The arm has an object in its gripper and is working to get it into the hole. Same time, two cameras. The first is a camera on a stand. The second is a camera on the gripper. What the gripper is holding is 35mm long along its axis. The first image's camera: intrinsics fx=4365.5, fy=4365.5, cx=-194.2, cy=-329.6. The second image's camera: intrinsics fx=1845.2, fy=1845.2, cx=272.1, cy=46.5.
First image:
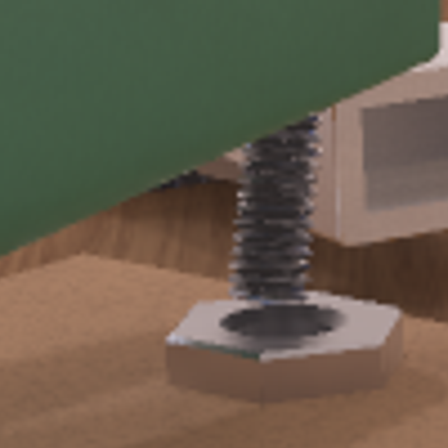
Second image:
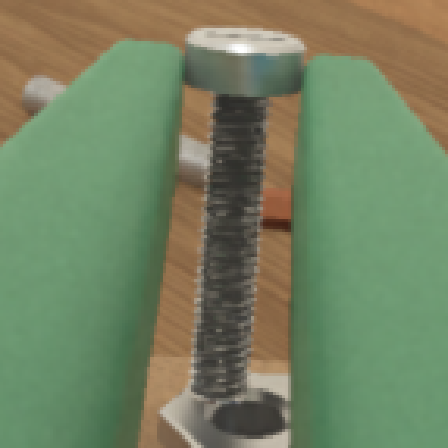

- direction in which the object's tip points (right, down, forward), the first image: [-0.10, 1.00, -0.02]

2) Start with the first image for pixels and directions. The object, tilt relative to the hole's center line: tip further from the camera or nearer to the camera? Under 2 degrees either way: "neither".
nearer

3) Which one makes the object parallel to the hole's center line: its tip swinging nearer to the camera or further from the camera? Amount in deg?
further, 8 degrees
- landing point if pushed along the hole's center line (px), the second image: [217, 401]
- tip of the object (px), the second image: [217, 394]

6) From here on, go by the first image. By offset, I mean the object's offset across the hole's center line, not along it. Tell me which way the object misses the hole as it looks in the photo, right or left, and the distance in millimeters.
Left, 1.1 millimeters
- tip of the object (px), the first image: [266, 299]
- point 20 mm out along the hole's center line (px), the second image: [265, 227]
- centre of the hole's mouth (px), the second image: [249, 412]
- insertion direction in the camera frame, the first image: [0.06, 0.99, 0.11]

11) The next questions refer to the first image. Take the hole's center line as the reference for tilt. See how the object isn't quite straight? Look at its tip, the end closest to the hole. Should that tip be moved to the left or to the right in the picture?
Right
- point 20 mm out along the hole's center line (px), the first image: [270, 44]
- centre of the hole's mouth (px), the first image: [284, 320]
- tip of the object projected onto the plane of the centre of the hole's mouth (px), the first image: [267, 309]
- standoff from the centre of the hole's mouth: 0.7 mm
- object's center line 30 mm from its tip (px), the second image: [241, 93]

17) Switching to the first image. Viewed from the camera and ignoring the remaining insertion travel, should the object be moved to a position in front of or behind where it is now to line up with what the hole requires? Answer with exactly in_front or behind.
in_front

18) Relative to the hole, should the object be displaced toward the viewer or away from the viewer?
Toward the viewer
